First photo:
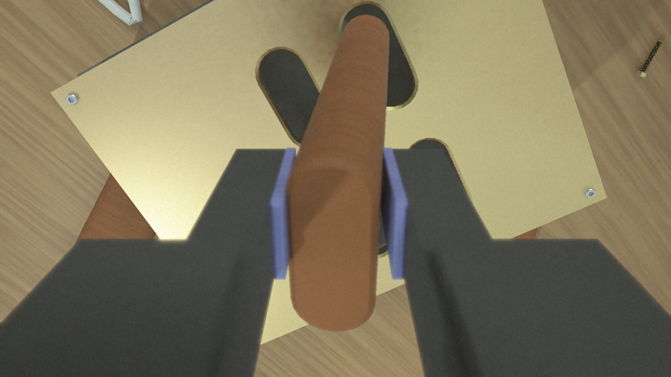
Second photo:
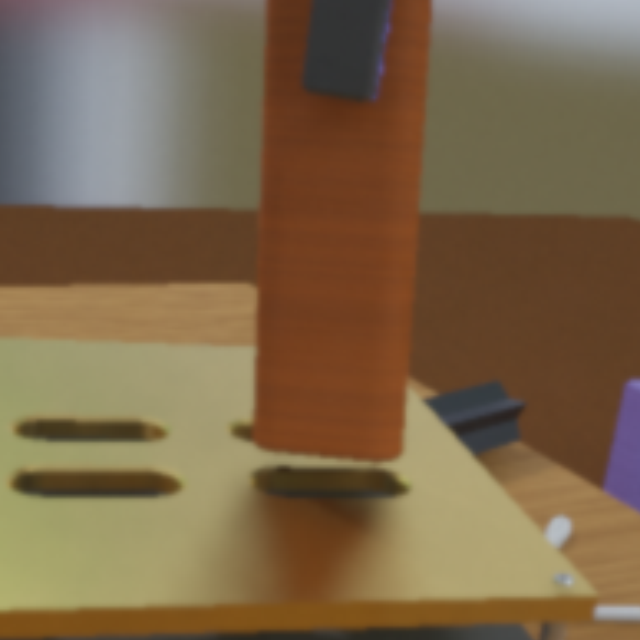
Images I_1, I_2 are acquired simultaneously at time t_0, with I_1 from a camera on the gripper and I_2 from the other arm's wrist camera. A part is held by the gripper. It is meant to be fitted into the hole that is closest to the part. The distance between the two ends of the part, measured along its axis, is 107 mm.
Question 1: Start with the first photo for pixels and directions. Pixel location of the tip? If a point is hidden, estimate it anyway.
(365, 69)

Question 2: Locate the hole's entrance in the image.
(379, 58)

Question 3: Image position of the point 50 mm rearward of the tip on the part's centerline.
(355, 126)

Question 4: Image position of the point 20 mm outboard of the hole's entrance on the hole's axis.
(384, 70)

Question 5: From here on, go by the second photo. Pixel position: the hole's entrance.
(331, 481)

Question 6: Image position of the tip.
(327, 451)

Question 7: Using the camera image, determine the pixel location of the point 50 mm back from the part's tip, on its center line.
(337, 241)

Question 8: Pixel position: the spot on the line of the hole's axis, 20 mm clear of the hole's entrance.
(340, 402)

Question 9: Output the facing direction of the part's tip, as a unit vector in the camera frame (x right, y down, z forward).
[-0.05, 0.97, 0.24]

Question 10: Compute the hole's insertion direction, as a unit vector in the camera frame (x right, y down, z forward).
[-0.11, 0.93, 0.36]

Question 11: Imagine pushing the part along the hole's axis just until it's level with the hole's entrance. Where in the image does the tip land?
(324, 471)

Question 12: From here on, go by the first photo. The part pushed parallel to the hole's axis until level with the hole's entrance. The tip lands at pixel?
(364, 66)

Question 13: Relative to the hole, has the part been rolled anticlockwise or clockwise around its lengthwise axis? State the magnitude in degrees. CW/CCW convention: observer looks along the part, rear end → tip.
Clockwise, 27°

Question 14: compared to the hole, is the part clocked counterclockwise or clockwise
clockwise

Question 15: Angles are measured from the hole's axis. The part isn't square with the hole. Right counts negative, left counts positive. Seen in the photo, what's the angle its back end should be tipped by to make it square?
-7°

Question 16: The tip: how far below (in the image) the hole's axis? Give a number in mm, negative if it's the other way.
+3

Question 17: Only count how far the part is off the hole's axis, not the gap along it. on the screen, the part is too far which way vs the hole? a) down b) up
a

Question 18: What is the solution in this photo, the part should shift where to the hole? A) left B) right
B

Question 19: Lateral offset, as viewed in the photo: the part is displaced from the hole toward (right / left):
Left

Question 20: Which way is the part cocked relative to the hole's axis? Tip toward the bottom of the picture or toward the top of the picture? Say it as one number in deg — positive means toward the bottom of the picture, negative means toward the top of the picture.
-5

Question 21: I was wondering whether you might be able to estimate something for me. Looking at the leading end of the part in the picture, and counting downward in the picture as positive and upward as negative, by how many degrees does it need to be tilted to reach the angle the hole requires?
+5°
